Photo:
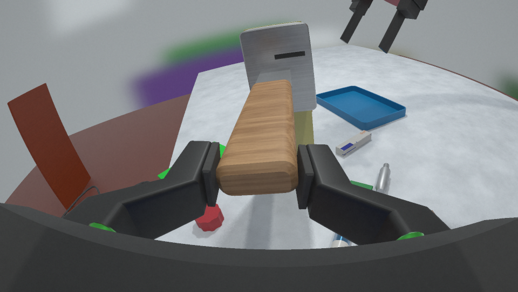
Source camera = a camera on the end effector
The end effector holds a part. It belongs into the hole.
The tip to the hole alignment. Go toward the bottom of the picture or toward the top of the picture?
up
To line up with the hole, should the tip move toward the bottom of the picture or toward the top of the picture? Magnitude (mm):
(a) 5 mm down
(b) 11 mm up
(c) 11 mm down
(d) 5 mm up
b
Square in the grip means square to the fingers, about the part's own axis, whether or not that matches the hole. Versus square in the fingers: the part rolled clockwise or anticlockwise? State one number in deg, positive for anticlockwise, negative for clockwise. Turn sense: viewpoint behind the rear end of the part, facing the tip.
+11.5
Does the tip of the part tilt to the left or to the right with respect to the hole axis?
right
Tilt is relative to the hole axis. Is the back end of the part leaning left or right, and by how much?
Left, 3.1°
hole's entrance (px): [289, 55]
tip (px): [275, 68]
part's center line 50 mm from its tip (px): [272, 84]
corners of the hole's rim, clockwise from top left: [274, 54], [304, 50], [305, 55], [274, 59]
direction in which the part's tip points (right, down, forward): [0.10, -0.52, 0.85]
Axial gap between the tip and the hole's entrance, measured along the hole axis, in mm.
Unclear from nearly end-on: roughly 0 to 19 mm. A side view would settle it.
